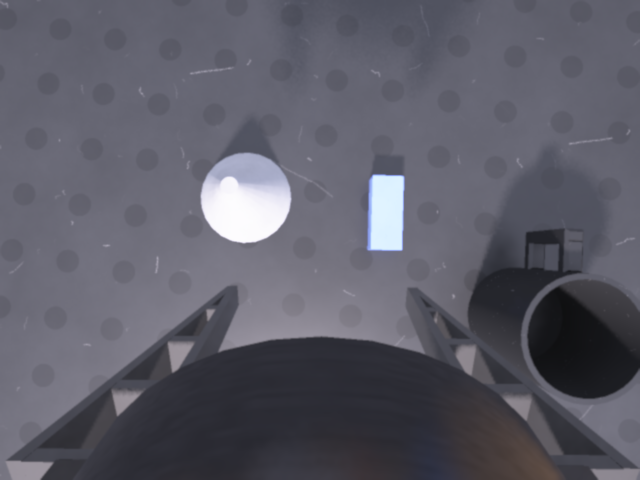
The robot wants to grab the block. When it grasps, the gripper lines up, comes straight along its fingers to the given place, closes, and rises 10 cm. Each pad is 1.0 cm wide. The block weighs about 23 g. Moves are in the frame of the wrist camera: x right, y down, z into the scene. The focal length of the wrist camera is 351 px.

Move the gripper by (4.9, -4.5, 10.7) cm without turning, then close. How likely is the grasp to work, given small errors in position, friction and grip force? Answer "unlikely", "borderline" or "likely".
unlikely
